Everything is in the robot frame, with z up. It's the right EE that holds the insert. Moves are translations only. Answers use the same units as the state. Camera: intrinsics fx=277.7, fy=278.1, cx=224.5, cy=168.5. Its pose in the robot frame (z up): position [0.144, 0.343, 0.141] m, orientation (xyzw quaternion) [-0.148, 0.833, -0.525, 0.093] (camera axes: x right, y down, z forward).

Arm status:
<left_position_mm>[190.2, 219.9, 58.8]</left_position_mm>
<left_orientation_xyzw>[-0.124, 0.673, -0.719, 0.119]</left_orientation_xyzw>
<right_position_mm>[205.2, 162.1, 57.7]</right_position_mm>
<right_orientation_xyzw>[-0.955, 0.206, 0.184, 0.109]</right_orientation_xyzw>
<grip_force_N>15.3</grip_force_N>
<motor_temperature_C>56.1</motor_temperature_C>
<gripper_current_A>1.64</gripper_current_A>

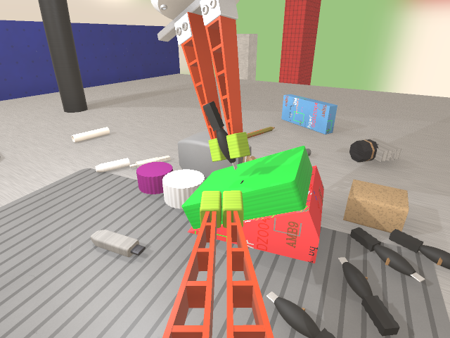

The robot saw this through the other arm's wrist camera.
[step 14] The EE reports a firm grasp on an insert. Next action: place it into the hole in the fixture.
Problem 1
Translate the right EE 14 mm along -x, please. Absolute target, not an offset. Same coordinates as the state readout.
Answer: [191.2, 162.1, 57.7]
